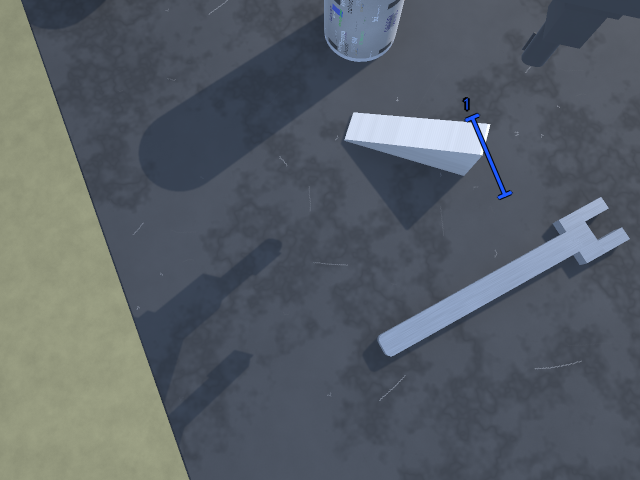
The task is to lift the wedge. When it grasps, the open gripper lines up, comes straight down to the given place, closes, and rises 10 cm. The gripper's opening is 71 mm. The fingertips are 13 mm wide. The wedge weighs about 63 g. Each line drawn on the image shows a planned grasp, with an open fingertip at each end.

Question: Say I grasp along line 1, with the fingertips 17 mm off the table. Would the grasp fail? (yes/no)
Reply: yes

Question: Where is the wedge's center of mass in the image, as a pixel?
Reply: (429, 142)
